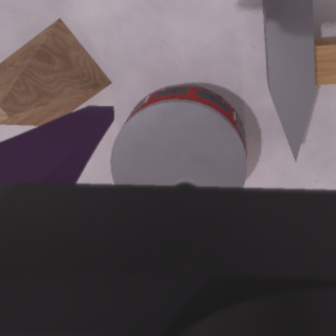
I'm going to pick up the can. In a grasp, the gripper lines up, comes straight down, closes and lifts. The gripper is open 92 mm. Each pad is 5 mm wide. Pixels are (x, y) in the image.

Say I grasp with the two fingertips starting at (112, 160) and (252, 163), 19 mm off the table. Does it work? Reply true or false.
true
